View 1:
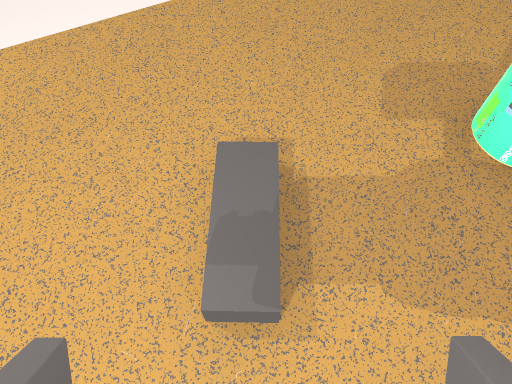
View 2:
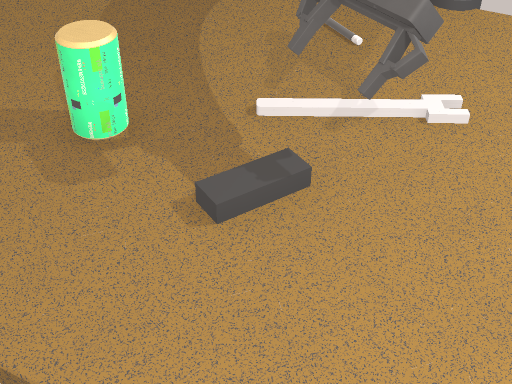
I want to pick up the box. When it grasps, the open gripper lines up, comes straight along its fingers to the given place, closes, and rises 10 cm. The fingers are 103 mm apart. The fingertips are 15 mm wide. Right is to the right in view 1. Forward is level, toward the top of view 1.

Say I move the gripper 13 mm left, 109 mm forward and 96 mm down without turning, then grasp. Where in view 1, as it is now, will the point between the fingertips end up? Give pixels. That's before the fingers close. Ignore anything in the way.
(237, 200)

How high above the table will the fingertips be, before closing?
15 mm

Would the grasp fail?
No
